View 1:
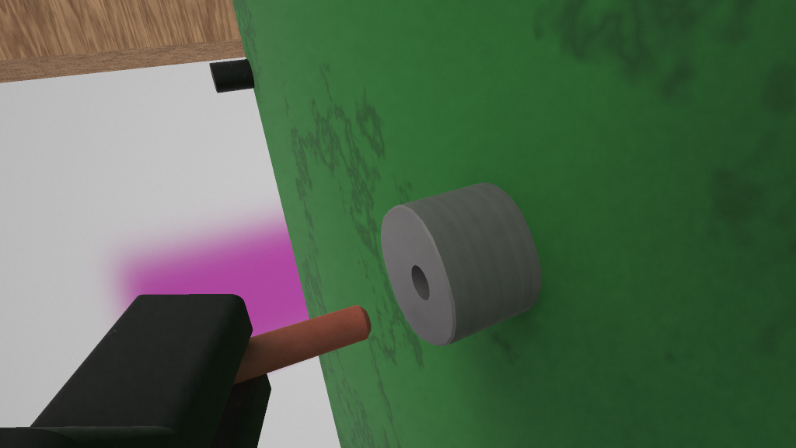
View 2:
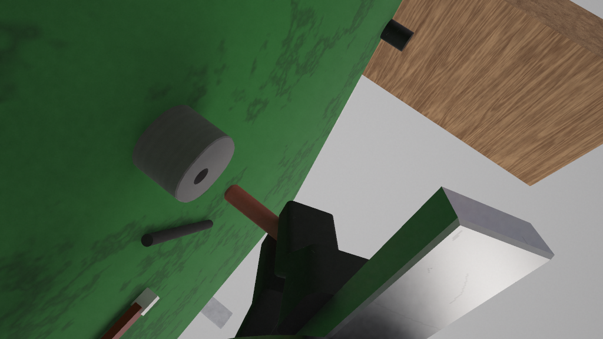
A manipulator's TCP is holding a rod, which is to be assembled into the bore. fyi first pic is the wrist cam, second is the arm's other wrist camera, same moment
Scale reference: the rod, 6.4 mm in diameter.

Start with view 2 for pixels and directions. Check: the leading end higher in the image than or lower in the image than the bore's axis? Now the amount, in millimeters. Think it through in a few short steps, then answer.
Leading end at (228, 189), bore at (201, 176)
Gap along the axis ≈ 11.4 mm
Pushed straight in, it lands at (202, 169)
Its miss has a component of 6.0 px toward the top of the picture
Scale that way ≈ 2.99 px/mm
Offset = 6.0 / 2.99 = 2.0 mm
Final answer: higher, 2.0 mm
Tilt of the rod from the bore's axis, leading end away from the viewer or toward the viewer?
toward
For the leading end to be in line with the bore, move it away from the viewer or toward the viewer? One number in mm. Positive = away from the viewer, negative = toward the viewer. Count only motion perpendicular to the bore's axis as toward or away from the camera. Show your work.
View 2: leading end at (228, 189), bore at (201, 176)
View 1: leading end at (366, 320), bore at (420, 282)
Let g be the gap along the axis, d the offset away from view 2's camera, and s the offset downward in view 2
s ≈ -2.0 mm
In view 2 it looks 9.6 mm out along the axis: 0.94 g + 0.35 d = 9.6
In view 1 it looks 3.1 mm across the axis (down is positive): -1.0 d + 0.06 s = 3.1
Solving: g = 11.4 mm, d = -3.2 mm
Final answer: 3.2
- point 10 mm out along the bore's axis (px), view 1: (371, 300)
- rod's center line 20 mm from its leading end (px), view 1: (253, 356)
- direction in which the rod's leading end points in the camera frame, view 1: [0.90, -0.21, 0.38]
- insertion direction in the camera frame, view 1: [0.89, -0.26, 0.37]
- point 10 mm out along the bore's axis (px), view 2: (223, 193)
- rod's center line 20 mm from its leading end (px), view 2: (275, 227)
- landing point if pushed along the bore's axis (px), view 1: (421, 299)
